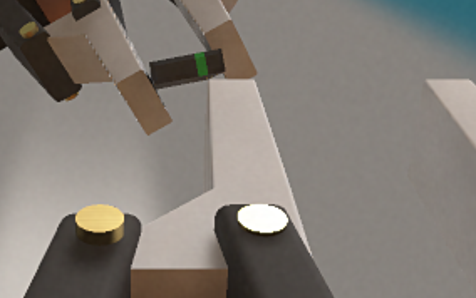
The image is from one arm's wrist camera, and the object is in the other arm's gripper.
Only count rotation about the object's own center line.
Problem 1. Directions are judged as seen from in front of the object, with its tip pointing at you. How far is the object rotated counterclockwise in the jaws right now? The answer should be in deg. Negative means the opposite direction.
-19

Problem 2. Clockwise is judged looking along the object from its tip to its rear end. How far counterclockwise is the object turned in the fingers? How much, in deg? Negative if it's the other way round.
-19

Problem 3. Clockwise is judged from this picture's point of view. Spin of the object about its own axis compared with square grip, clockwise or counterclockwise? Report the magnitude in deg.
Clockwise, 19°

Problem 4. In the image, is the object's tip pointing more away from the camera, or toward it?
Toward
